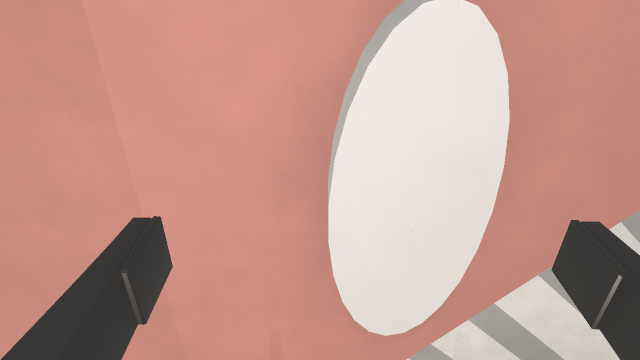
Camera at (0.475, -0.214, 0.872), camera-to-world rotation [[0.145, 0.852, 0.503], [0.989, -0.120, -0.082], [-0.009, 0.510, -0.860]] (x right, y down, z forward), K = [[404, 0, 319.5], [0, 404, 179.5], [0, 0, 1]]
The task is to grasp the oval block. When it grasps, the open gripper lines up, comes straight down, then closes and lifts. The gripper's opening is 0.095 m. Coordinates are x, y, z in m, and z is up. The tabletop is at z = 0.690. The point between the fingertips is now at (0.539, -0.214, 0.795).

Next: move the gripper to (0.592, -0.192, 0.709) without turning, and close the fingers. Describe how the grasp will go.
It's held firmly, and lifts cleanly.
